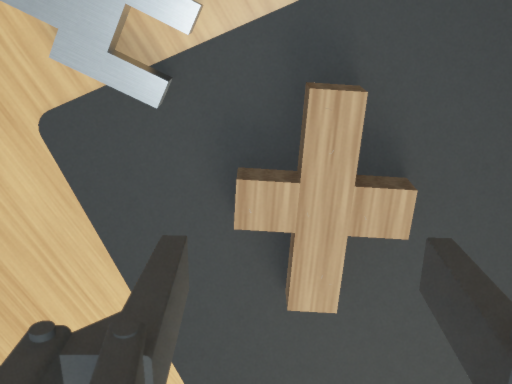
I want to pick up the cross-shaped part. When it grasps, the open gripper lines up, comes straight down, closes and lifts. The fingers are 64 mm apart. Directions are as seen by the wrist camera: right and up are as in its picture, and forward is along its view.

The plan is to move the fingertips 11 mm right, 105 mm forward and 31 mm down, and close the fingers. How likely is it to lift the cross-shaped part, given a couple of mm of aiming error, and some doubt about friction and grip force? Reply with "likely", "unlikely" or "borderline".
likely

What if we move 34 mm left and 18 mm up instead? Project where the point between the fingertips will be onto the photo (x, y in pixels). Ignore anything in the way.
[179, 199]

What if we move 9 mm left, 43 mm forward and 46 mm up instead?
[269, 117]
